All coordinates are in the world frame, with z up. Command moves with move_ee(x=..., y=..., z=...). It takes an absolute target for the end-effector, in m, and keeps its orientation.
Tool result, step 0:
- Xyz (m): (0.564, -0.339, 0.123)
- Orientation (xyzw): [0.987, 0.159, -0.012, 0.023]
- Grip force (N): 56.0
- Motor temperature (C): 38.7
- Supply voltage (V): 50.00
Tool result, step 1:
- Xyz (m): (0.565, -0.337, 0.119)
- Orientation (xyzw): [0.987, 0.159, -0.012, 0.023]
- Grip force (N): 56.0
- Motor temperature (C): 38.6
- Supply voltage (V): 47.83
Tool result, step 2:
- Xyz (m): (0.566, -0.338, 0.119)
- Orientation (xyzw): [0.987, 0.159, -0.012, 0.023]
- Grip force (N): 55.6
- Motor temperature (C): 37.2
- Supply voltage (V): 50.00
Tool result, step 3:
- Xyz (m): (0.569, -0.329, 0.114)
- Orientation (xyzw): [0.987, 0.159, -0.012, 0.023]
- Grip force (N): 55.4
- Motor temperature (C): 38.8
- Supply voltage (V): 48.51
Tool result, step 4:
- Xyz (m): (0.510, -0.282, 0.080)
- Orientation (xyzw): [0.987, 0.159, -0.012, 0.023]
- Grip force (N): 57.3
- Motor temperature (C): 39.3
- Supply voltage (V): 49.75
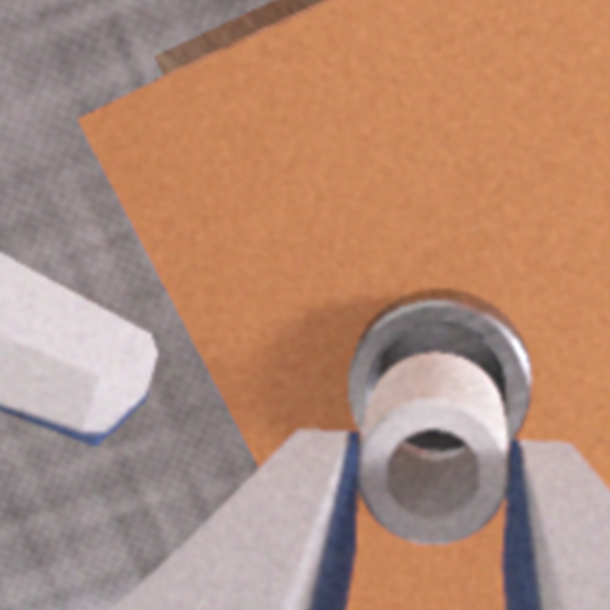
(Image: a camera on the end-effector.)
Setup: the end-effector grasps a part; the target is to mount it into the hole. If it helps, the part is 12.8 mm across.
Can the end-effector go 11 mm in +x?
move_ee(x=0.521, y=-0.282, z=0.080)
